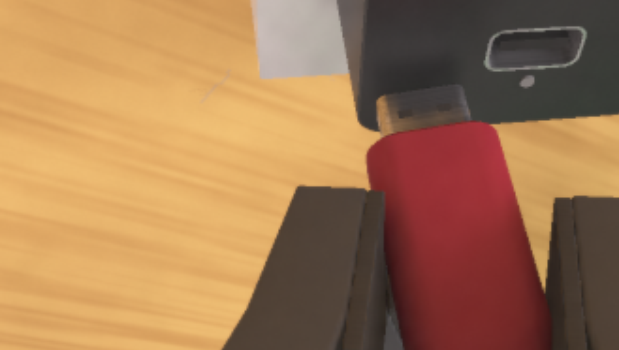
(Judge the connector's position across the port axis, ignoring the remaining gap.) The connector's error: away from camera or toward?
Away from the camera.
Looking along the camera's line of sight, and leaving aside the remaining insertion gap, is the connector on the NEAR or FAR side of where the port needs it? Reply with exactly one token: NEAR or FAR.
FAR
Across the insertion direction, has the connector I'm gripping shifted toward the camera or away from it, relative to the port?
It has shifted away from the camera.
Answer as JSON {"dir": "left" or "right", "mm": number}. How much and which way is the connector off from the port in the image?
{"dir": "left", "mm": 17}
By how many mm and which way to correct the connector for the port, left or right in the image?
17 mm right
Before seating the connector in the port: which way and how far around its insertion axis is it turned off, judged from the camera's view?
counterclockwise 6.3°
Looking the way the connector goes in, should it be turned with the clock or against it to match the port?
With it
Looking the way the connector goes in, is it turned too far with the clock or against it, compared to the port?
Against it
